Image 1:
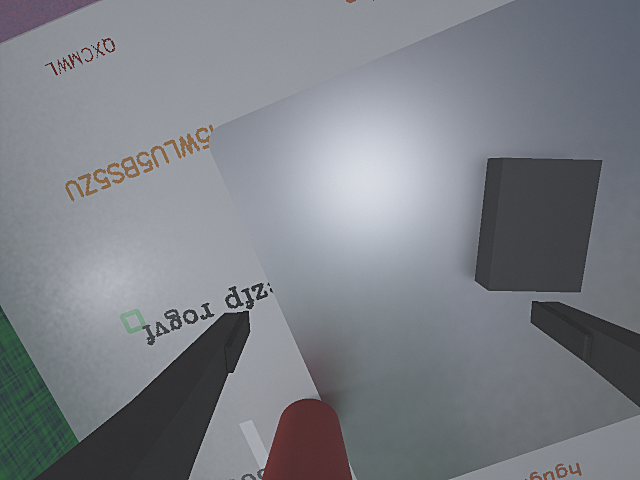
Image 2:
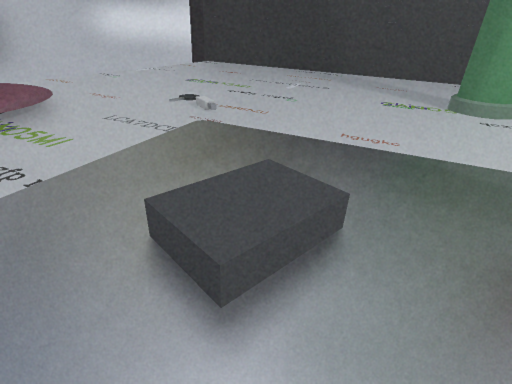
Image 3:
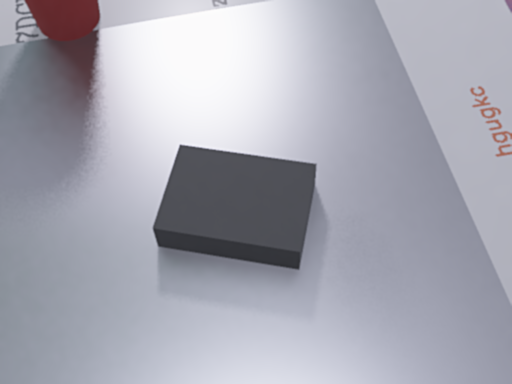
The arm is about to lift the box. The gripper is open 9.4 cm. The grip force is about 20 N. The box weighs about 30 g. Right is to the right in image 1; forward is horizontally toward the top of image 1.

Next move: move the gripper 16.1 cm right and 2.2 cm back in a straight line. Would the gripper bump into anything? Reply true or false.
false
